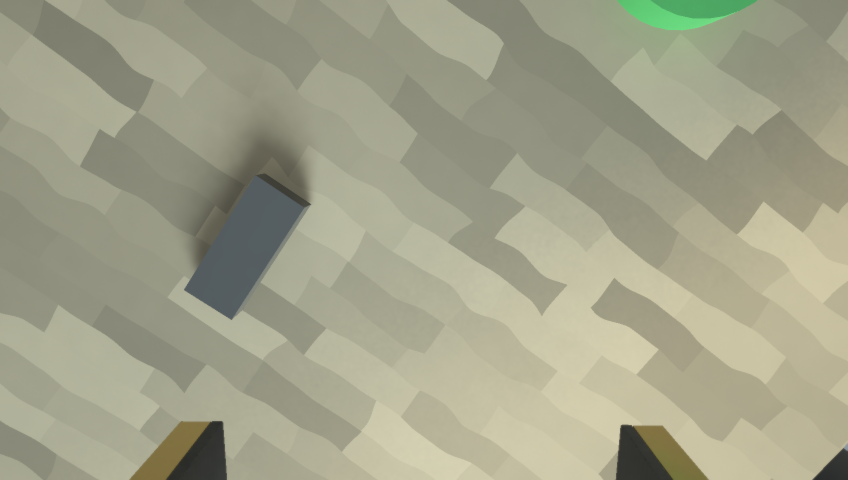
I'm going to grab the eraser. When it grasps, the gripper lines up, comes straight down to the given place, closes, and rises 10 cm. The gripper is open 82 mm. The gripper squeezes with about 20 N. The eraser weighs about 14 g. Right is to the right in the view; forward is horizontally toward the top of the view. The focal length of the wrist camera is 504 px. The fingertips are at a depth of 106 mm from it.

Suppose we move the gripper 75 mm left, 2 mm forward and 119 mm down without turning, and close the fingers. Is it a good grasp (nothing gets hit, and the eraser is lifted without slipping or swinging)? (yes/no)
yes
